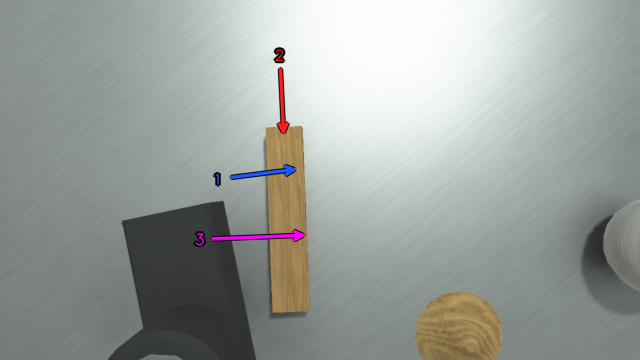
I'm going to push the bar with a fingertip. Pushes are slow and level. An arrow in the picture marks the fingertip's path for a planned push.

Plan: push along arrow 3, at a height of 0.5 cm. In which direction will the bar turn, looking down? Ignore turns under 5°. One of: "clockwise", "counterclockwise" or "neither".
counterclockwise
